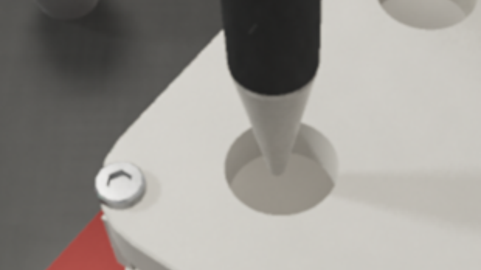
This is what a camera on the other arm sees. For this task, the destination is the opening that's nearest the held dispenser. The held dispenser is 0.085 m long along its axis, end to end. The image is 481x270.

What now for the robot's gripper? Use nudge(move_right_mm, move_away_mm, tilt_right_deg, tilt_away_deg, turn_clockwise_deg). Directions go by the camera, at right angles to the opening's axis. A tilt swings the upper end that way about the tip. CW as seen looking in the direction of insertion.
nudge(0.6, 1.7, 0, 0, 0)
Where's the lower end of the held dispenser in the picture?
(277, 169)
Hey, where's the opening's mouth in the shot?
(281, 166)
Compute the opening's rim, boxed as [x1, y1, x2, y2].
[224, 119, 339, 215]
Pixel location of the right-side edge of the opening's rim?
(339, 164)
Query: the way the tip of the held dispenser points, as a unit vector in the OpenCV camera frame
[0.00, 0.51, 0.86]
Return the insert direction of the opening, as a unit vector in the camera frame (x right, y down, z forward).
[0.00, 0.51, 0.86]
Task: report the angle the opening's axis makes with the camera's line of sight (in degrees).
33
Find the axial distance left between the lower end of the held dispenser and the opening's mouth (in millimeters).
1.9
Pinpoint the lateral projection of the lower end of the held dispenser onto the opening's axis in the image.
(281, 158)
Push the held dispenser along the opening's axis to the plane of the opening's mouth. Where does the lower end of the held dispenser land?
(277, 177)
